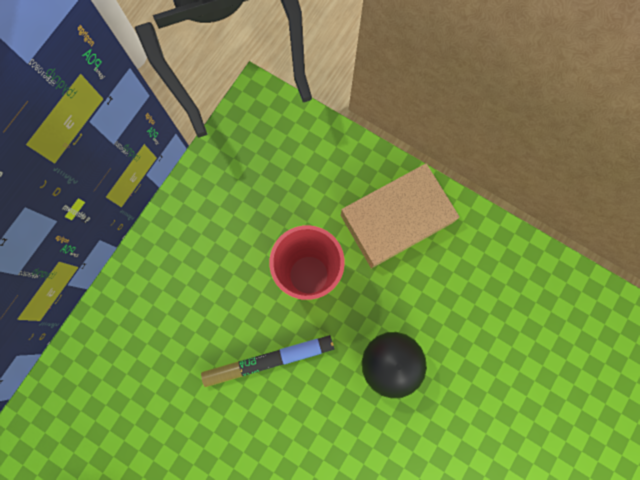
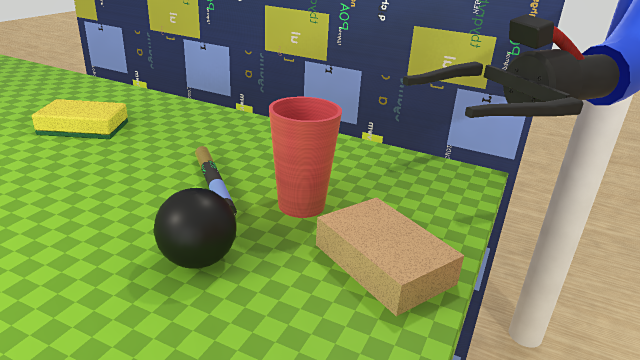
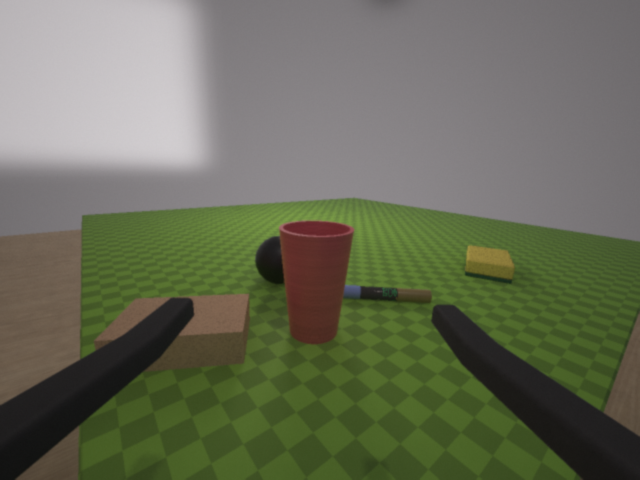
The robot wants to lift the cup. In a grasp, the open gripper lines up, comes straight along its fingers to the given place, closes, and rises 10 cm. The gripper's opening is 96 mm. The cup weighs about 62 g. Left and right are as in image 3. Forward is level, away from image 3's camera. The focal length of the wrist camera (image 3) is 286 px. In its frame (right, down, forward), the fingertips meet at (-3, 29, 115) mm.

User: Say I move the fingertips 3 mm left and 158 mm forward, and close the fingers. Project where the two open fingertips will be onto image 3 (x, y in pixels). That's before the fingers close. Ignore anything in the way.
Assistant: (262, 226) and (365, 229)

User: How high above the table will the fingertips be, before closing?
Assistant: 102 mm

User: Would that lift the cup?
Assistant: Yes

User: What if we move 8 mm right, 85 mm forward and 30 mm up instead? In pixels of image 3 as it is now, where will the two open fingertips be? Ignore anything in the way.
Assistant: (257, 205) and (402, 209)

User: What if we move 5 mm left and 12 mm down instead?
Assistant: (184, 335) and (416, 340)

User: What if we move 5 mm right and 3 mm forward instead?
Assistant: (209, 305) and (441, 311)

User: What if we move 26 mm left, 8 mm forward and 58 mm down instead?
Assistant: (156, 409) and (356, 413)

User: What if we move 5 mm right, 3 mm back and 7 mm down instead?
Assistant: (204, 327) and (444, 333)

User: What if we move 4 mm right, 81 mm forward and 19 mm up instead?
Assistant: (250, 222) and (395, 226)

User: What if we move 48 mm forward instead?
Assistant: (230, 266) and (399, 271)

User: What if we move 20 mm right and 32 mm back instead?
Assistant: (215, 364) and (540, 371)
